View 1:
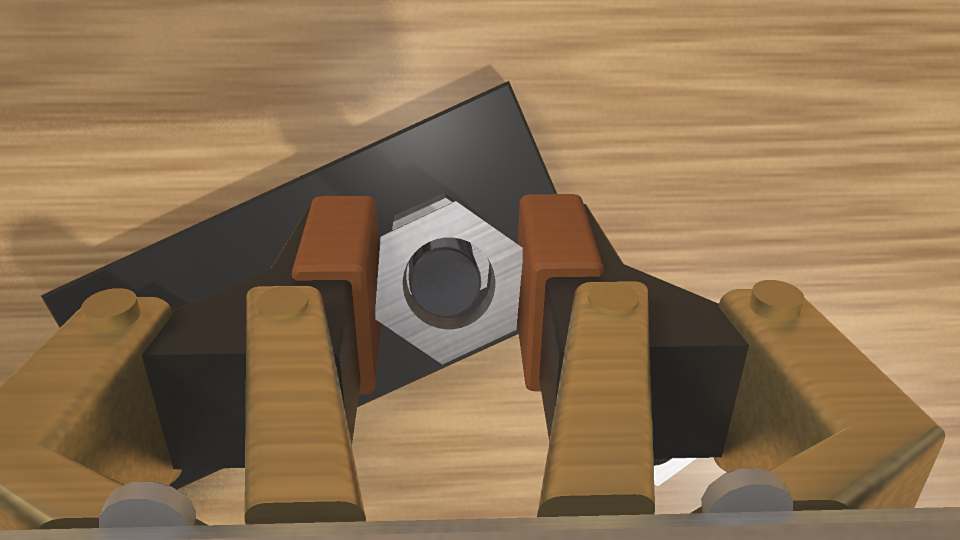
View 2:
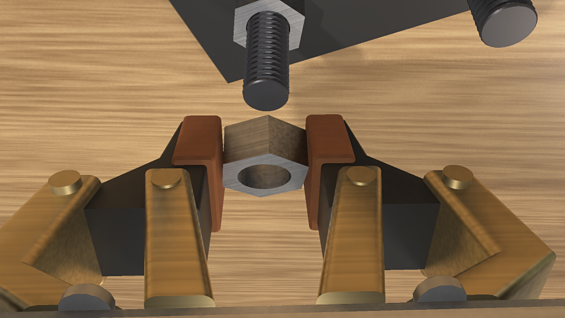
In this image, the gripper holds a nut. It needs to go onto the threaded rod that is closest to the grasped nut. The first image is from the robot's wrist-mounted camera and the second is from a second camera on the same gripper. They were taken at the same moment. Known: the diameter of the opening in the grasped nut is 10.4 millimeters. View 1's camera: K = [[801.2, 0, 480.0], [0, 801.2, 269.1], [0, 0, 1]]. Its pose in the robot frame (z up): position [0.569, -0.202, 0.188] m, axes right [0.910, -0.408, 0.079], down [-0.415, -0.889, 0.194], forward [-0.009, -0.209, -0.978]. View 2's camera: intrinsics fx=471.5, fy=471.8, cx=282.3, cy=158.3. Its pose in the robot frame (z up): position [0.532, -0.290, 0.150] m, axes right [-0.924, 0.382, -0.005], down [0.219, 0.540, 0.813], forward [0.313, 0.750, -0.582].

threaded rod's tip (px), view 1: (445, 283)
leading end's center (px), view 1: (449, 276)
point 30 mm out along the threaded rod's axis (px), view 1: (456, 347)
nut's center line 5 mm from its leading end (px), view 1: (449, 280)
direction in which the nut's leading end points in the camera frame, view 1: [-0.04, -0.09, 0.99]
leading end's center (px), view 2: (263, 139)
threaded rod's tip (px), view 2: (265, 97)
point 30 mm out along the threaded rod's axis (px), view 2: (261, 225)
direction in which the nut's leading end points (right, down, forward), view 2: [-0.03, -0.87, 0.50]
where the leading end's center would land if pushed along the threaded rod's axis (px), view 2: (265, 106)
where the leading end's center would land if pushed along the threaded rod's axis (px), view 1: (446, 262)

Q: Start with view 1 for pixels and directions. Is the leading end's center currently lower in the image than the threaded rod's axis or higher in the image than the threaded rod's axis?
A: higher

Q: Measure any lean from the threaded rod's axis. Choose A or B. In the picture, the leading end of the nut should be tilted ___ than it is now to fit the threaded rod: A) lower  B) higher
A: B

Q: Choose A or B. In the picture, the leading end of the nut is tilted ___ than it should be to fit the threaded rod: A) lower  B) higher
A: A

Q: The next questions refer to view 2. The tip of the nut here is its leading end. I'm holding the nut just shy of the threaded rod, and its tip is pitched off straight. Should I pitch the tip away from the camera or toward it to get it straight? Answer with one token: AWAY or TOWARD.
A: AWAY

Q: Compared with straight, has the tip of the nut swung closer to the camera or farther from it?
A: closer
